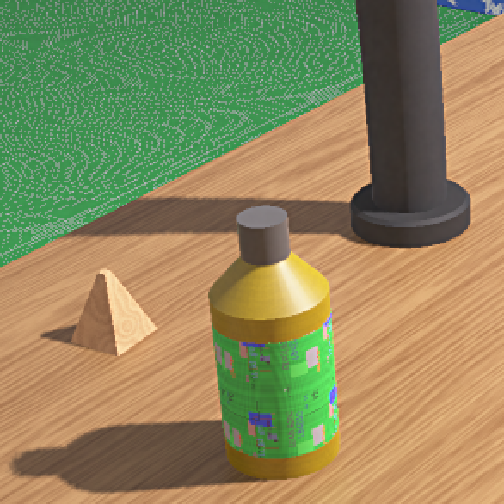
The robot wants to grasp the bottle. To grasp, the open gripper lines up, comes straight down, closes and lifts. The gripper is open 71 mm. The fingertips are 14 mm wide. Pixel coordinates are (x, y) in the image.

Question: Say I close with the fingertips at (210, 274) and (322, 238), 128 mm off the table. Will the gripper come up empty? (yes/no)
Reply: no
